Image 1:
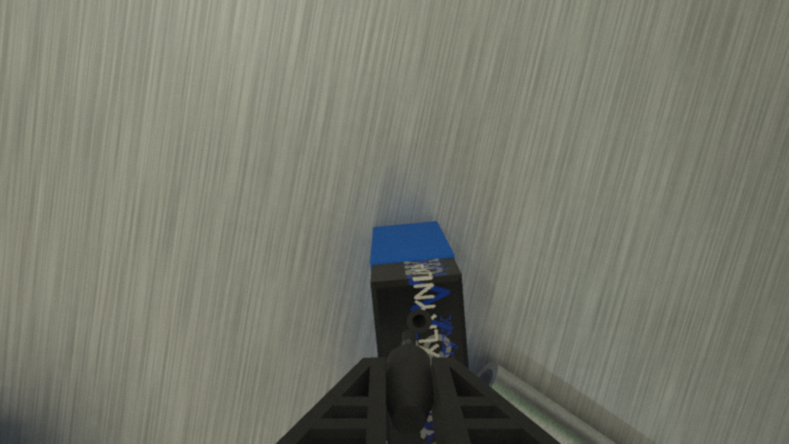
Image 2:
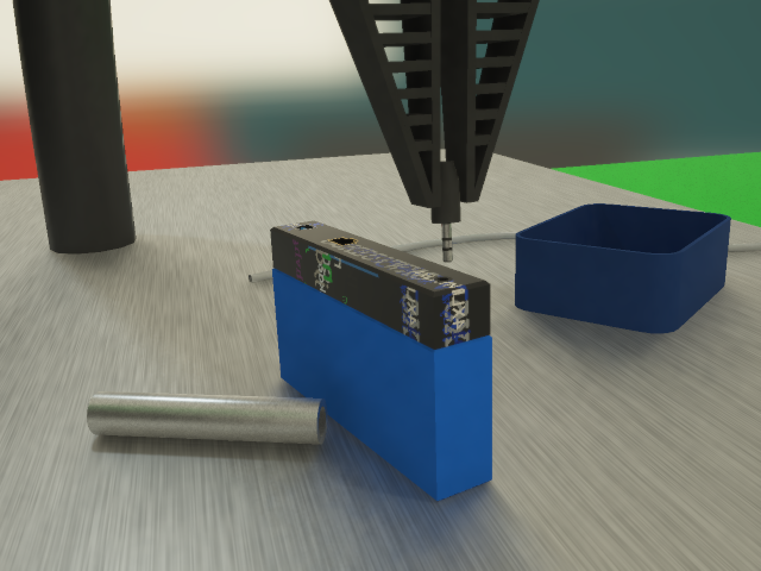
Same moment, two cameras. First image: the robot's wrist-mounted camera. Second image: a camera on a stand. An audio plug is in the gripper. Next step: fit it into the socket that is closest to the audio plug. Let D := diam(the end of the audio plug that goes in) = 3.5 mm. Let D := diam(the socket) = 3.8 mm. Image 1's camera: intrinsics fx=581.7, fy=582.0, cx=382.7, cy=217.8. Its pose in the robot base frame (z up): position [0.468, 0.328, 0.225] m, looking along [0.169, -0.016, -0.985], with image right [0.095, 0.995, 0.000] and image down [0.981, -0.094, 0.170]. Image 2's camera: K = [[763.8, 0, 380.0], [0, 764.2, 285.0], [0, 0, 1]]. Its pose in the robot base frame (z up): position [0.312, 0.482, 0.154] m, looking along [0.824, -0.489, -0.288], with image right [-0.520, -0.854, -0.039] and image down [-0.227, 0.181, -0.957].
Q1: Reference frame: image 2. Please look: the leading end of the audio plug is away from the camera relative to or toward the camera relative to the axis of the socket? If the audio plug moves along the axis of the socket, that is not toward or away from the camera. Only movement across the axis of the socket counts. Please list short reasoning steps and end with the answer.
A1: Image 2: leading end at [448, 262], socket at [443, 279]
Image 1: leading end at [408, 334], socket at [419, 321]
Let g be the gap along the axis, d the offset away from image 2's camera, and s the offset to the right in image 2
s ≈ 1.7 mm
In image 2 it looks 6.0 mm out along the axis: 0.96 g + 0.28 d = 6.0
In image 1 it looks -3.3 mm across the axis (right is positive): -0.65 d - 0.76 s = -3.3
Solving: g = 5.3 mm, d = 3.1 mm
=> away
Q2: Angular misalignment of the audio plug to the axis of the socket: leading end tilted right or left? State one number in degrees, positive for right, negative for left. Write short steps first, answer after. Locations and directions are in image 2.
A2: Leading end at [448, 262]
30 mm back along its center line: [444, 175]
If it were straight, that would be at [446, 176]
The difference has a component of 2.7 px left
At about 2.93 px/mm, that's 2.7 / 2.93 = 0.9 mm
Its back end leans asin(0.9 / 30) = 2° that way, so its leading end points right
=> 2
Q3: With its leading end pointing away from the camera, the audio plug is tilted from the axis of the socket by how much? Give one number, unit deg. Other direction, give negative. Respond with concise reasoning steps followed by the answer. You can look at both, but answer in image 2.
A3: If it were straight, the audio plug would be seen about 75° from end-on
It's seen about 82° from end-on
Its back end leans 82 - 75 = 7° away from the camera, so its leading end points toward the camera
=> -7
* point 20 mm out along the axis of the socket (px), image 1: [424, 351]
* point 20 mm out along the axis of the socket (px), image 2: [442, 223]
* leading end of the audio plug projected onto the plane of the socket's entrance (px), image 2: [448, 276]
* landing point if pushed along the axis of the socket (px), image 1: [407, 327]
